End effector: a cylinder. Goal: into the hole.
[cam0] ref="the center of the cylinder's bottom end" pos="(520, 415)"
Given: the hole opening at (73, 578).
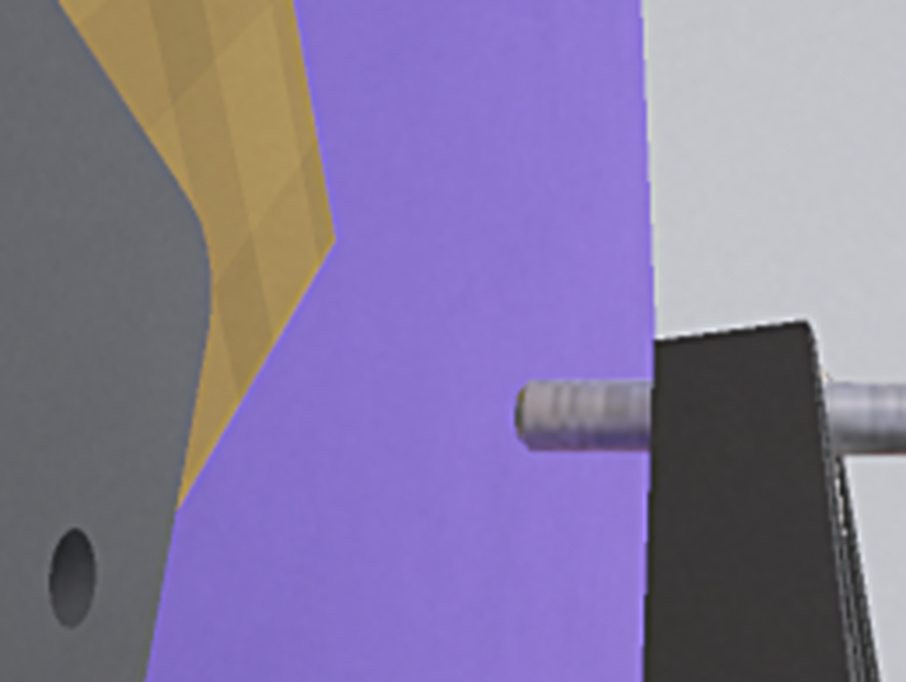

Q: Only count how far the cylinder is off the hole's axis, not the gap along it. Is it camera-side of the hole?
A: No.

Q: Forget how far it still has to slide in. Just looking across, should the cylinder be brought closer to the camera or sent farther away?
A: closer

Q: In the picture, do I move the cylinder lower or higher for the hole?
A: Move it lower in the picture.

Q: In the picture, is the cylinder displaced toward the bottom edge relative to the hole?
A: No

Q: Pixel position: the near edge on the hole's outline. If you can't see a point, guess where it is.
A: (49, 581)

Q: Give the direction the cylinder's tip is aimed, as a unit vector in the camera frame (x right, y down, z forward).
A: [-1.00, -0.01, 0.08]

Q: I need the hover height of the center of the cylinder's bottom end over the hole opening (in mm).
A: 30 mm

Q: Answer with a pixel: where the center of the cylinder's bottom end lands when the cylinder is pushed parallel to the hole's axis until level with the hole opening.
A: (96, 418)
